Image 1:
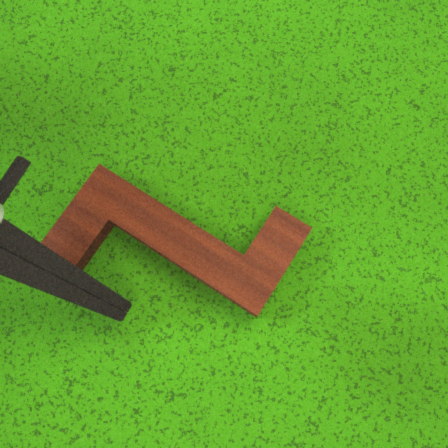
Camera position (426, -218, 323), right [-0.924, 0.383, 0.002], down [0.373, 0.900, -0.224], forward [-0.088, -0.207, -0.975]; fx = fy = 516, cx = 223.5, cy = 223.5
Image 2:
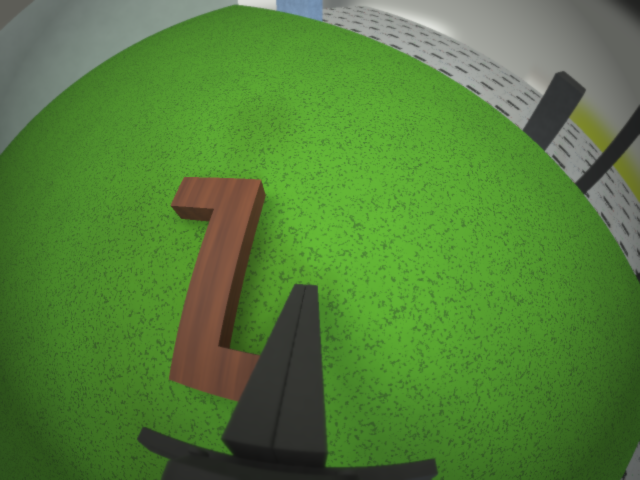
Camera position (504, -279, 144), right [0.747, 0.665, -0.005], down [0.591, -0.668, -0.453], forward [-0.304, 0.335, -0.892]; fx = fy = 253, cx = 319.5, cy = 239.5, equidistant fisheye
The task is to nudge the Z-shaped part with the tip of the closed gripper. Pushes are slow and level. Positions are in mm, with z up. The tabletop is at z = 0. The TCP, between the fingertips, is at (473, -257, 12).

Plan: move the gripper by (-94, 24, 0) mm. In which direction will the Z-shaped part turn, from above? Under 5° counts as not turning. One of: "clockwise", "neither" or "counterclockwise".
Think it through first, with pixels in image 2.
The push goes from (306, 288) to (234, 176).
In image 2, it goes mostly up.
The center of mass is at (218, 275).
The push's line passes right of the center of mass.
Pushing up, right of the center of mass, turns it counterclockwise.
Answer: counterclockwise
